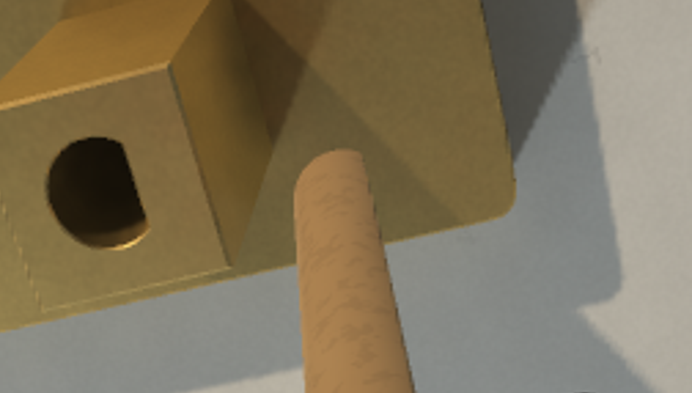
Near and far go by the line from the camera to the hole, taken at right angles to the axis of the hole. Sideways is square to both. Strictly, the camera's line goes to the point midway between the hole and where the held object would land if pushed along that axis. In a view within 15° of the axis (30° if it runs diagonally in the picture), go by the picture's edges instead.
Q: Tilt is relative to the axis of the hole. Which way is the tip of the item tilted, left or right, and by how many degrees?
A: Left, 5 degrees
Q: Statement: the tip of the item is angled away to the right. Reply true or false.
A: false
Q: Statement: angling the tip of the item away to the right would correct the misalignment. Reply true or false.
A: true
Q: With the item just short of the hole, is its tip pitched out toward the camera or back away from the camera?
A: Back away from the camera
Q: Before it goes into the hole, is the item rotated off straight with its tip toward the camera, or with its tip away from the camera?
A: It's rotated with its tip away from the camera.
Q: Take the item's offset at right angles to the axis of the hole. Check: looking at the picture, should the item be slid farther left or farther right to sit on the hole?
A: Farther left
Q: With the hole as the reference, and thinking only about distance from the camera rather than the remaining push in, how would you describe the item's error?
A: Closer to the camera than the target
